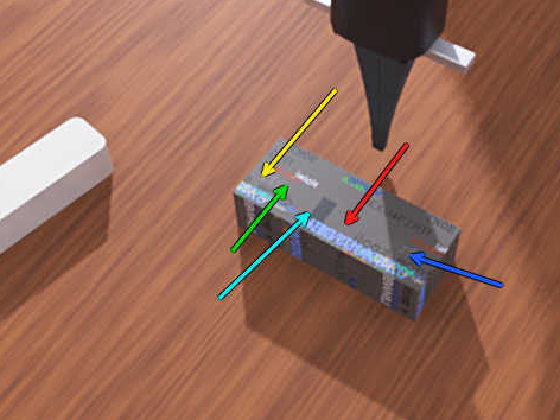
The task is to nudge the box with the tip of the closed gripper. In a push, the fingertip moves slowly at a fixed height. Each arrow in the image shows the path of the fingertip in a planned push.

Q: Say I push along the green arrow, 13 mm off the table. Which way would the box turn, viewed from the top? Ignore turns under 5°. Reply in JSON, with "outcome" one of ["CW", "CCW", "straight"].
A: {"outcome": "CW"}

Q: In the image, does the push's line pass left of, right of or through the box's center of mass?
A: Left of it

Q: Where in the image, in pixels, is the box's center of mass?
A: (345, 226)

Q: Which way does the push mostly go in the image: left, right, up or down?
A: up
